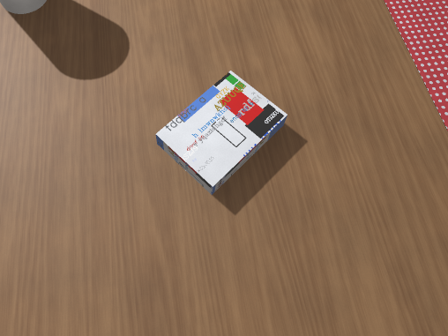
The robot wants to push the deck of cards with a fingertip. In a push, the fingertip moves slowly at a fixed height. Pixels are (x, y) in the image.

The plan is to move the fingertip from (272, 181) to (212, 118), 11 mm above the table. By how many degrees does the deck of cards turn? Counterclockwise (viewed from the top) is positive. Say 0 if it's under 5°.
0
